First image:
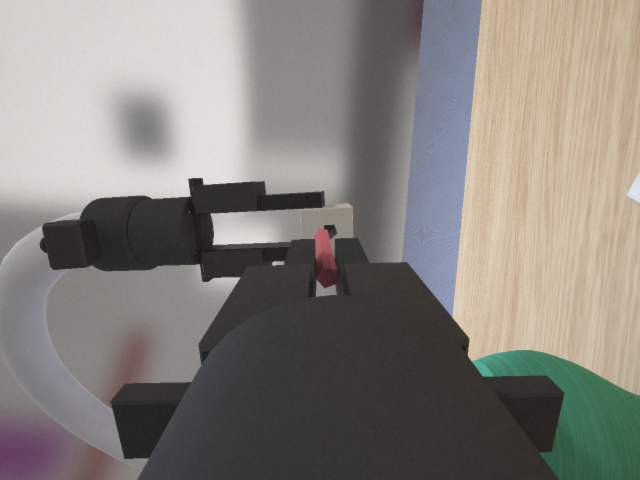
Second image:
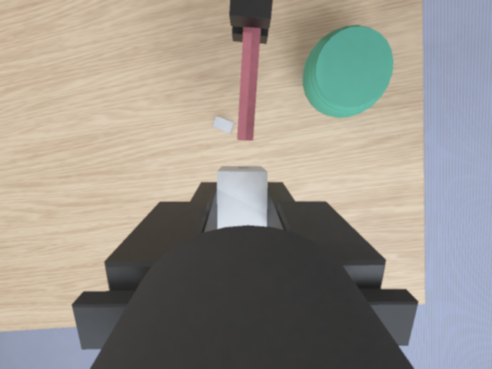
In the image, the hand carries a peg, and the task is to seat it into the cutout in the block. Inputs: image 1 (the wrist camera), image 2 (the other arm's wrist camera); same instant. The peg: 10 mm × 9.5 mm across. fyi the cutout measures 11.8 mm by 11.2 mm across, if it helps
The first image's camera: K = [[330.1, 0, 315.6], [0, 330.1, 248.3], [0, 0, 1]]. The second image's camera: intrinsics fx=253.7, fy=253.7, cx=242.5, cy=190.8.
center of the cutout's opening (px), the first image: (329, 231)
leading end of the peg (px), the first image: (321, 234)
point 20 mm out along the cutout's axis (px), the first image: (330, 236)
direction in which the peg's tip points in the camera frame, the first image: [-0.01, -0.26, 0.97]
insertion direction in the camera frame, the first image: [0.01, -0.20, 0.98]
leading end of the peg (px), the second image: (245, 140)
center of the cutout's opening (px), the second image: (245, 167)
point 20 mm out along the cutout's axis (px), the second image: (245, 136)
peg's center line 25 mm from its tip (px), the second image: (247, 98)
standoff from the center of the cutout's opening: 17 mm
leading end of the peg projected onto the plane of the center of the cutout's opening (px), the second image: (244, 168)
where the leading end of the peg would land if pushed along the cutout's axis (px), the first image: (321, 231)
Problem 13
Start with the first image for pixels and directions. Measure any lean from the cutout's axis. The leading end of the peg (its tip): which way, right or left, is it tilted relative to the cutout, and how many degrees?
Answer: Left, 2°
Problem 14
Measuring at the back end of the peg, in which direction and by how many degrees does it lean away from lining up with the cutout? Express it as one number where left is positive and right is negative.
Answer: -2°
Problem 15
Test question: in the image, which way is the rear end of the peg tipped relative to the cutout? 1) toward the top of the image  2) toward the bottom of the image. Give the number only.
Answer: 2
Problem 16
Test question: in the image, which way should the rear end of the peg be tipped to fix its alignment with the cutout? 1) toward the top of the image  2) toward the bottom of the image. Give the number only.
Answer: 1
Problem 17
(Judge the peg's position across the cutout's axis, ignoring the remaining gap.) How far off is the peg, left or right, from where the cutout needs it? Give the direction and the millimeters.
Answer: 6 mm left
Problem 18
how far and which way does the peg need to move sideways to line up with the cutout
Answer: 6 mm right
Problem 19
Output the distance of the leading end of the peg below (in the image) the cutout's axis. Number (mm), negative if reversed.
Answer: 0
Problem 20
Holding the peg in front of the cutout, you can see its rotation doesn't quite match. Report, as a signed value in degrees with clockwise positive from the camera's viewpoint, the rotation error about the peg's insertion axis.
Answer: +17 degrees
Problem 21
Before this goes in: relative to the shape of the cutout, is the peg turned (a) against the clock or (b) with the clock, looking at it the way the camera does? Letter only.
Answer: b
